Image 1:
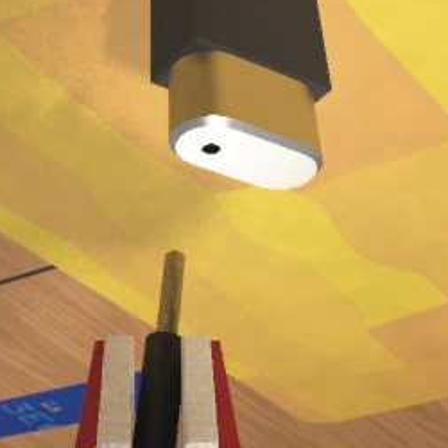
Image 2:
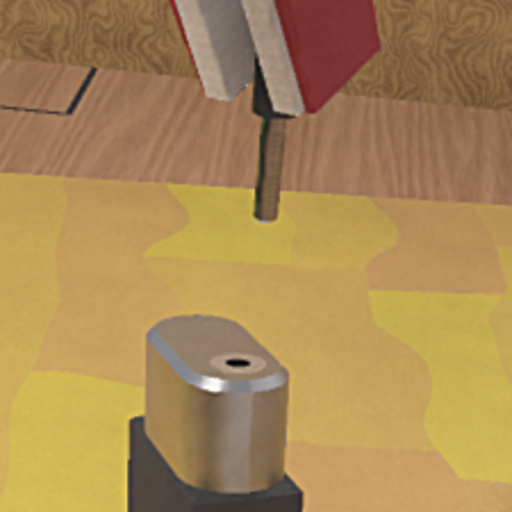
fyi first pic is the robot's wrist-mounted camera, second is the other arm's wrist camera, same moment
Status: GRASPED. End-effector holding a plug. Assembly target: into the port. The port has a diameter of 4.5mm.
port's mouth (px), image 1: (211,148)
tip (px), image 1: (175,254)
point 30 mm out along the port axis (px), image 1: (217,276)
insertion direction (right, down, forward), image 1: [0.00, -0.74, 0.68]
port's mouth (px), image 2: (237,363)
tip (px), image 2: (265,219)
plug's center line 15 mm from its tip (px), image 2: (273,130)
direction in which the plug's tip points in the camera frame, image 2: [-0.09, 0.89, 0.46]
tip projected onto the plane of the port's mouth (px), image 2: (257,382)
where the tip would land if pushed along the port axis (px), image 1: (173,136)

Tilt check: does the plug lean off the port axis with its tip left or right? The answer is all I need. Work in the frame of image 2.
left

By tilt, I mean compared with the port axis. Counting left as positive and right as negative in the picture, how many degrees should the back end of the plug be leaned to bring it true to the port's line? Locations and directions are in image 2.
2°

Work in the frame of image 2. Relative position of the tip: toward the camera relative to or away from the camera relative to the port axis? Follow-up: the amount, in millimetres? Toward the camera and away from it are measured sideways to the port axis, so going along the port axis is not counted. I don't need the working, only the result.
toward, 9.1 mm

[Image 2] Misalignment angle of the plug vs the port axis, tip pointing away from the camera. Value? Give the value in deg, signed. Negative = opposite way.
7

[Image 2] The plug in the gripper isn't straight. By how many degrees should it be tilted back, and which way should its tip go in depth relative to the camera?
7°, tip toward the camera
